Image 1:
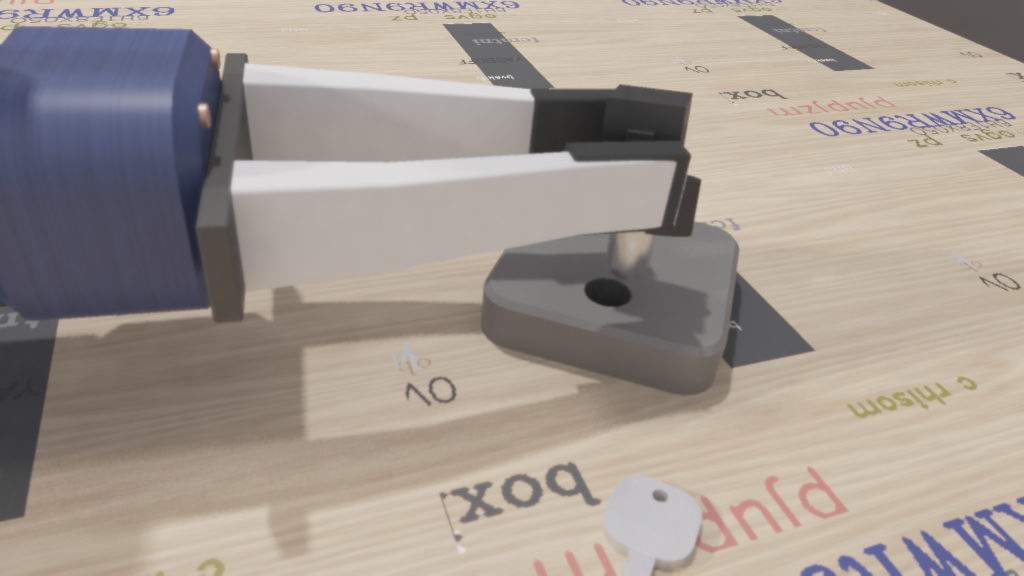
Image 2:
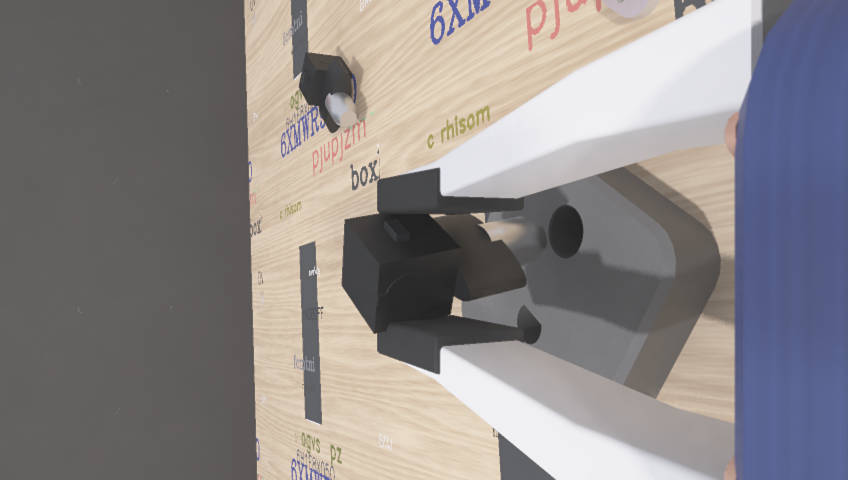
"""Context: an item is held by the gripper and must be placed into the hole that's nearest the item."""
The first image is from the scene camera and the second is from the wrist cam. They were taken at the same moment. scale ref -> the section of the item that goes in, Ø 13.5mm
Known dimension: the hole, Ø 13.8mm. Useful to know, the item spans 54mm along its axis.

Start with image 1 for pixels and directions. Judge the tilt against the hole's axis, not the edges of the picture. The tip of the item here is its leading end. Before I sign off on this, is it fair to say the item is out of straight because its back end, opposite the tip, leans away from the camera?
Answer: Yes
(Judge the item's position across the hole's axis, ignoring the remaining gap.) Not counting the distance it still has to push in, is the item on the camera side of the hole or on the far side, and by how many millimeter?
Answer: On the far side, 4 mm.
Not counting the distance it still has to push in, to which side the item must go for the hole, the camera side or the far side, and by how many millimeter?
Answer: To the camera side, 4 mm.
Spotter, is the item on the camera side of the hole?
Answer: No
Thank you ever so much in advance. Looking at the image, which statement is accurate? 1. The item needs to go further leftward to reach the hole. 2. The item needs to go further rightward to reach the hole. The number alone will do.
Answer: 1
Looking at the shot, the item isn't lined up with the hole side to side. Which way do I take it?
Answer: Left
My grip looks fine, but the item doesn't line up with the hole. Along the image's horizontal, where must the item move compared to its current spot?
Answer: To the left of it.
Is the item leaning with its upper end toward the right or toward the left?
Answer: Its upper end is leaning toward the left.
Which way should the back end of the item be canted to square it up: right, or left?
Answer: It should be canted right.
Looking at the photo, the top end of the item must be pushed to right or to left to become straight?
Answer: right
